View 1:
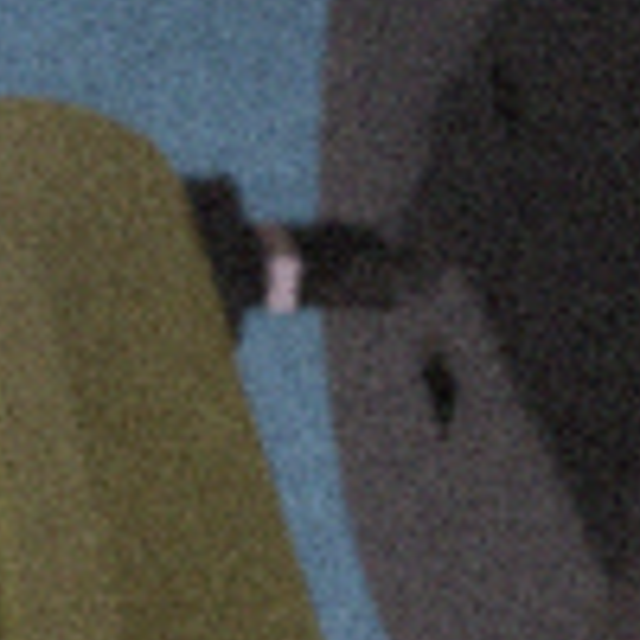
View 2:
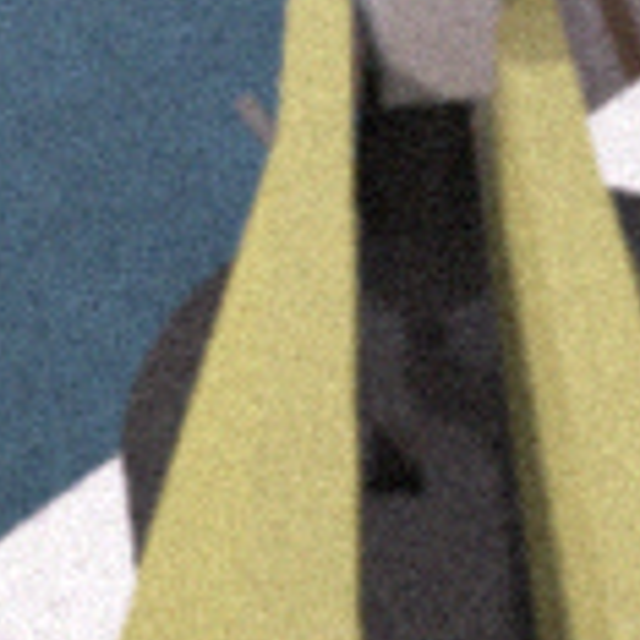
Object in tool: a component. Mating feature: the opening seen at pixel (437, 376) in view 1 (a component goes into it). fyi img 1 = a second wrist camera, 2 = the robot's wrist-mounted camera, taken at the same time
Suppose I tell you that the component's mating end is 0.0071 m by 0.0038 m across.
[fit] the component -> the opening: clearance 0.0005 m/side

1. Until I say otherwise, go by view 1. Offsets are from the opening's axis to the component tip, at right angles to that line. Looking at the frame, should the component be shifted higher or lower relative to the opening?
Lower

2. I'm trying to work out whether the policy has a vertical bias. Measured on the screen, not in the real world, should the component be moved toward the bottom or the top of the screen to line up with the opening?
Bottom

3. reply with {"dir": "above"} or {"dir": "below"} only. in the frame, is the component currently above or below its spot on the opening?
{"dir": "above"}

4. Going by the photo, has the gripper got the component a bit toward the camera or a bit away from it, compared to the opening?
A bit away from the camera, 7.4 mm.

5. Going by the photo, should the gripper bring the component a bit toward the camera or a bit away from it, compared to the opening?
A bit toward the camera, 7.4 mm.

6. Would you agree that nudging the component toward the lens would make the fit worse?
No
